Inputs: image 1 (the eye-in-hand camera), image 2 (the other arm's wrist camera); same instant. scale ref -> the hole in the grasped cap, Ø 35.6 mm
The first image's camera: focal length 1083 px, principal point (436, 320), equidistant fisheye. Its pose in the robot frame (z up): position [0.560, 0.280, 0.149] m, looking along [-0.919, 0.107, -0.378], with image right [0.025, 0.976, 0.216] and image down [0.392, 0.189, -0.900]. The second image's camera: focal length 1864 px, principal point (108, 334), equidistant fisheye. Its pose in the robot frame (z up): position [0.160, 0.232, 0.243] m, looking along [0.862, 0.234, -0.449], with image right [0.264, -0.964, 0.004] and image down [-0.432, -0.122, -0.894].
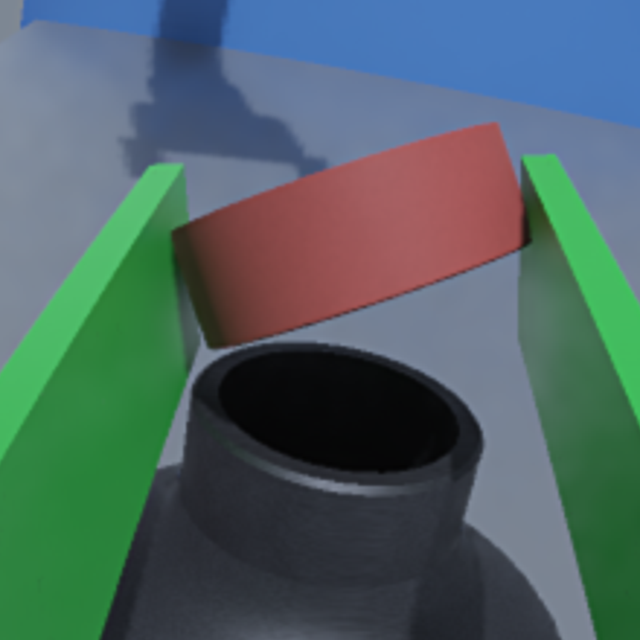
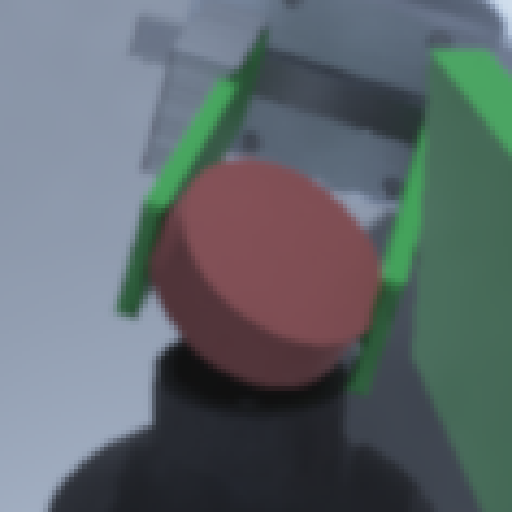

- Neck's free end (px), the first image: (340, 406)
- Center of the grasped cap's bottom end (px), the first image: (371, 293)
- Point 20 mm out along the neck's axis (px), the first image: (373, 246)
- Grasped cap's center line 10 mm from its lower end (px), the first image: (343, 207)
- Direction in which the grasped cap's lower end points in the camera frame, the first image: [0.31, 0.94, 0.10]
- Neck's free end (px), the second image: (251, 366)
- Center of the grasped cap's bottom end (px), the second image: (248, 293)
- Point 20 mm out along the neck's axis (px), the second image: (255, 264)
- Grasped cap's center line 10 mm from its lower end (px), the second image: (275, 260)
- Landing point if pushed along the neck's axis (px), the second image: (245, 367)
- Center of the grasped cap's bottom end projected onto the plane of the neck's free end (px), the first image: (348, 405)
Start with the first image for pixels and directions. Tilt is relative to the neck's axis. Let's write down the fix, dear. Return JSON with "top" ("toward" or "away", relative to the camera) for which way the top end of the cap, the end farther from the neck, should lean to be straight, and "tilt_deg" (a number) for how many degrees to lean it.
{"top": "toward", "tilt_deg": 18}
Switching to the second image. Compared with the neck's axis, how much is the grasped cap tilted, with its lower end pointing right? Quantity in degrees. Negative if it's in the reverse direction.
-26
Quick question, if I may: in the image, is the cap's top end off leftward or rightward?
It is off 26° rightward.
